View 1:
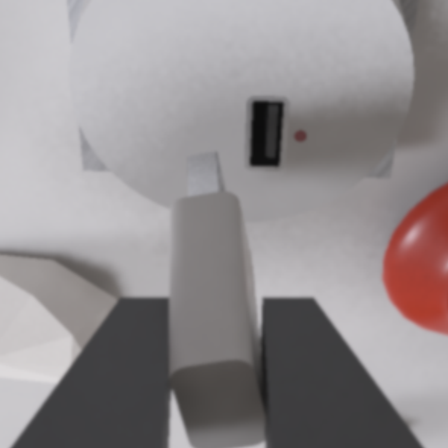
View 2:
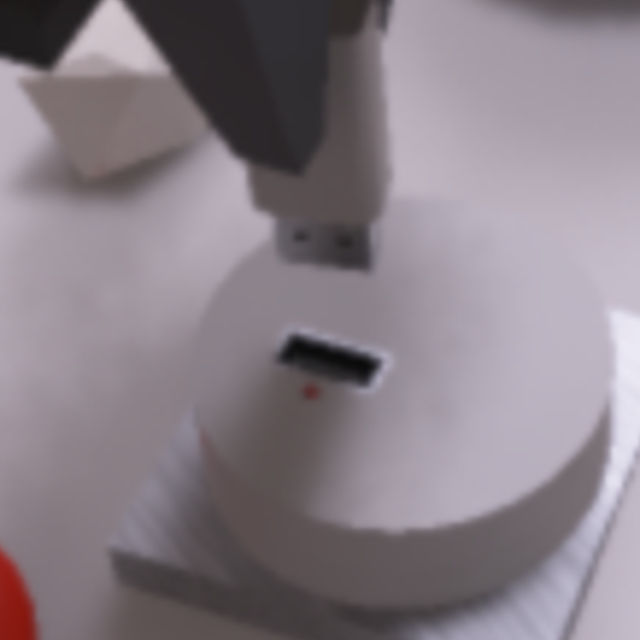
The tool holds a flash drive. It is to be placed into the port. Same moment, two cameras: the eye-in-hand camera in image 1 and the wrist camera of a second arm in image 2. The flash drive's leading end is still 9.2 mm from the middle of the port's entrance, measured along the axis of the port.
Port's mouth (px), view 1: (266,134)
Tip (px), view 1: (209,184)
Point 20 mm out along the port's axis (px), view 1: (268,215)
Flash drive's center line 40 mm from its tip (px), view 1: (219,385)
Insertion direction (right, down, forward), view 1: [0.02, -0.64, 0.76]
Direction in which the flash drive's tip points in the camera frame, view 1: [-0.03, -0.63, 0.77]
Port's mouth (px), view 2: (330,360)
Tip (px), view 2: (330,253)
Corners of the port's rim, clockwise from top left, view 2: (291,331), (385,358), (369,389), (274,361)
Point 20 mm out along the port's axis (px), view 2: (318,250)
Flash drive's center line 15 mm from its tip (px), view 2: (320,174)
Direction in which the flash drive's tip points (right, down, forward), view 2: [-0.02, 0.66, 0.75]
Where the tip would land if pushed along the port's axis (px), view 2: (335,302)
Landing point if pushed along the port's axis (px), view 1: (211,149)
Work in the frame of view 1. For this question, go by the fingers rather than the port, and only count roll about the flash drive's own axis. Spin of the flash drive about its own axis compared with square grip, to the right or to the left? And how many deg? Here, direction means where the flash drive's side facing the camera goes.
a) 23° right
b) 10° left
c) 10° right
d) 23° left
b
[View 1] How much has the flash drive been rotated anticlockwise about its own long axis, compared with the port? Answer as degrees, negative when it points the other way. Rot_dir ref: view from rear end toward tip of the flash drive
11
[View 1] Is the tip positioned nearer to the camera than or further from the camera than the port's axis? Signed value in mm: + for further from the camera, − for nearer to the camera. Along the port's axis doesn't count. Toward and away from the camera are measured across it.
2.9
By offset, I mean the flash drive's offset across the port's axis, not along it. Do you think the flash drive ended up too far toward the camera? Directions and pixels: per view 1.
No
